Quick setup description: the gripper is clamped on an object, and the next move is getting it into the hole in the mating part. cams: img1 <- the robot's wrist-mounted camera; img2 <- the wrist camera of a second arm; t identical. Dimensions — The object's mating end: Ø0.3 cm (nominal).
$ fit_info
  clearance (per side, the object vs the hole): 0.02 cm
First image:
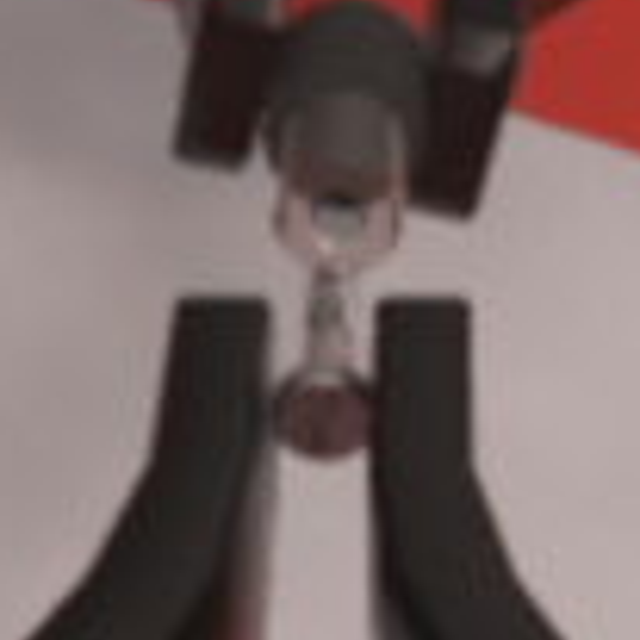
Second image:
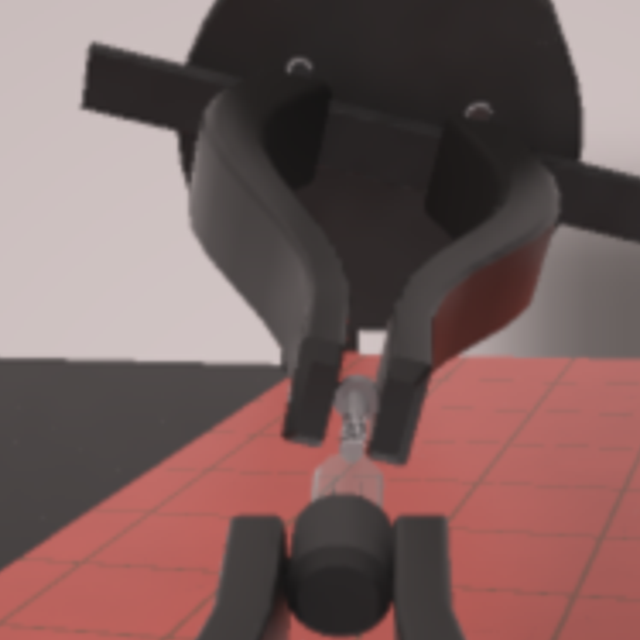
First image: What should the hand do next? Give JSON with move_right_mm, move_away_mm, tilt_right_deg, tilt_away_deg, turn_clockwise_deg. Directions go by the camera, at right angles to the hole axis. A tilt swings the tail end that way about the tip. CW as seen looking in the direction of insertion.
{"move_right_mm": 0.0, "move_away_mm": 0.0, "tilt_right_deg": 0, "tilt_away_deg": 0, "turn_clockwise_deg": 0}
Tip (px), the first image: (333, 283)
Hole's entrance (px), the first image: (337, 222)
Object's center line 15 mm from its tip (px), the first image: (323, 415)
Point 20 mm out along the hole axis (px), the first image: (325, 388)
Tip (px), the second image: (351, 452)
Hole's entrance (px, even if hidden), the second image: (348, 484)
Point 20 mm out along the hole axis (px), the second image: (355, 407)
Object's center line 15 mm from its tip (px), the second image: (356, 397)
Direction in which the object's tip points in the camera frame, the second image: [-0.02, 0.54, -0.84]
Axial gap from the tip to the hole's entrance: 7.9 mm
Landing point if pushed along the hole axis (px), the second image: (348, 484)
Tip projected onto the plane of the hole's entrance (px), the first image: (337, 222)
